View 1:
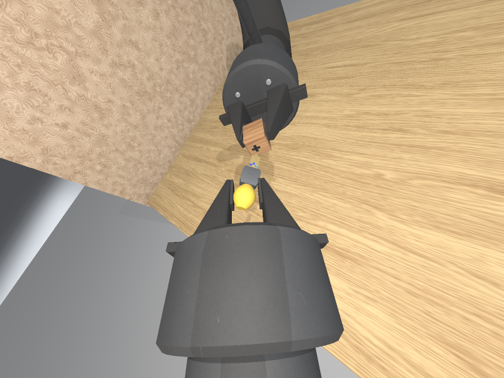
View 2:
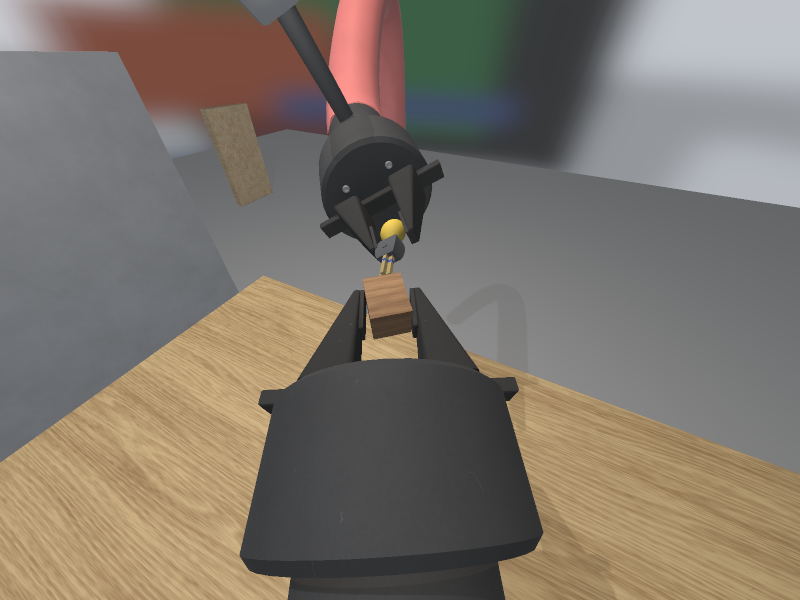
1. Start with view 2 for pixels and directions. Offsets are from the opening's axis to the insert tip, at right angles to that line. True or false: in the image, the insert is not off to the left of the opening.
True
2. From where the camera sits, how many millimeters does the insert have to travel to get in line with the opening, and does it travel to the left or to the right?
1.2 mm, to the left
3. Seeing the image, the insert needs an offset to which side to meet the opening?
The left
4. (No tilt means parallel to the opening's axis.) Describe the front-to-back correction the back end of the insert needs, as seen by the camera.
Leaning toward the camera
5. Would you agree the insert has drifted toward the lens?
No
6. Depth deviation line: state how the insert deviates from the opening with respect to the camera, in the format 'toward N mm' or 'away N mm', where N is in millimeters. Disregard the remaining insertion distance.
away 1.8 mm
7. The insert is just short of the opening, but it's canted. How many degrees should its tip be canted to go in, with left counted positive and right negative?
-18°
